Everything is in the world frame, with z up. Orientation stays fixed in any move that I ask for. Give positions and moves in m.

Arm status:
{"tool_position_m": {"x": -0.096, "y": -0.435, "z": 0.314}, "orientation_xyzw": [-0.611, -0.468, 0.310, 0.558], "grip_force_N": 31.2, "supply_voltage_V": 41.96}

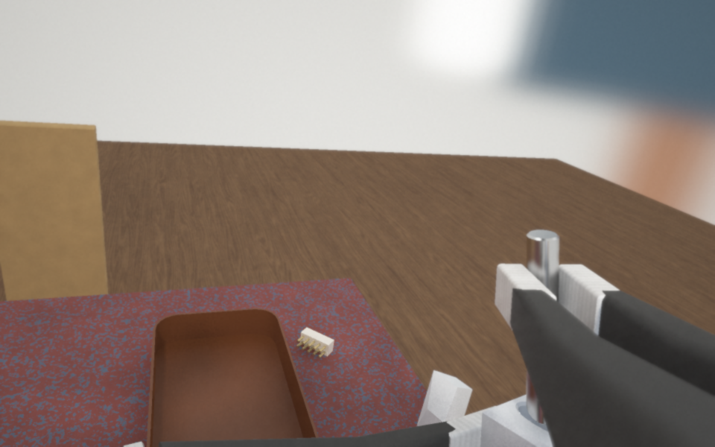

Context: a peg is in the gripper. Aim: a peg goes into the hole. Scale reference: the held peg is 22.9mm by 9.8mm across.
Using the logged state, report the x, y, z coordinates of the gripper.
{"x": -0.096, "y": -0.435, "z": 0.314}
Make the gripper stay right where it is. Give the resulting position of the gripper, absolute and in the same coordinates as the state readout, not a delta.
{"x": -0.096, "y": -0.435, "z": 0.314}
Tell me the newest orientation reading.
[-0.611, -0.468, 0.310, 0.558]
